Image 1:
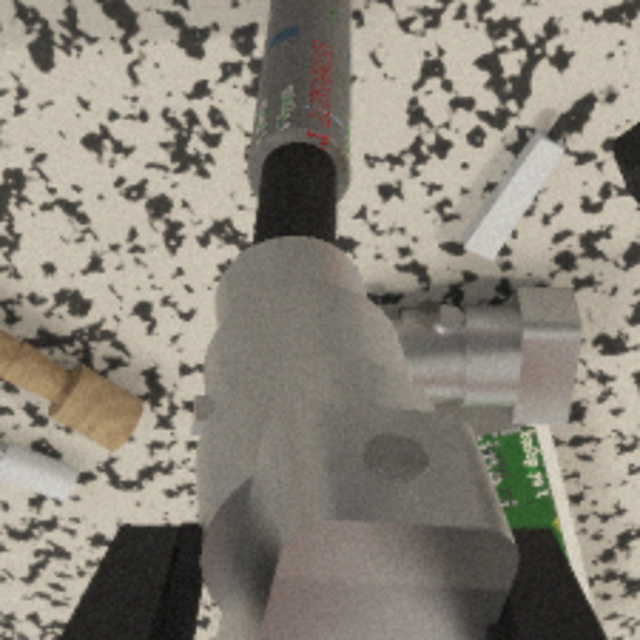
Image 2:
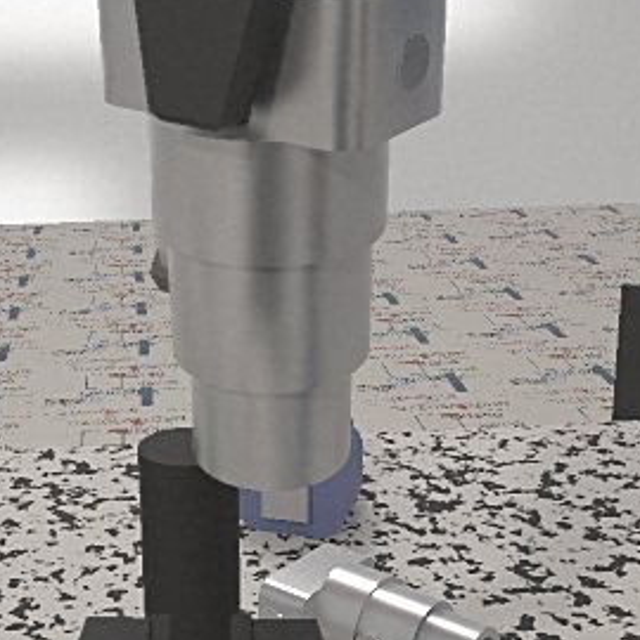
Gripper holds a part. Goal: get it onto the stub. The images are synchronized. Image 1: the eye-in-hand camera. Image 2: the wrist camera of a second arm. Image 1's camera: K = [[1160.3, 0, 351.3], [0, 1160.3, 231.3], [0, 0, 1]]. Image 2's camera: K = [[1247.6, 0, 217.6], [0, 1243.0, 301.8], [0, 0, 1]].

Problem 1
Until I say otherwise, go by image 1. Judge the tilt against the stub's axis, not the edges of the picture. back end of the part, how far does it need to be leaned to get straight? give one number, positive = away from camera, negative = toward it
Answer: +4°
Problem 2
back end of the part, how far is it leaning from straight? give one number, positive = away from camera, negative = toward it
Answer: -4°
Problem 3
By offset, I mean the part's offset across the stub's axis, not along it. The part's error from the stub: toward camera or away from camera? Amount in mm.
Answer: Toward camera, 14.7 mm.
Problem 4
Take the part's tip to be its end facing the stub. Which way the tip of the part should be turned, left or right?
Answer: It should be turned to the right.
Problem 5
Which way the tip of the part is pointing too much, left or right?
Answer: It points too much to the left.
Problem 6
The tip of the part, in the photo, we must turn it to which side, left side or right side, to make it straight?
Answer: right
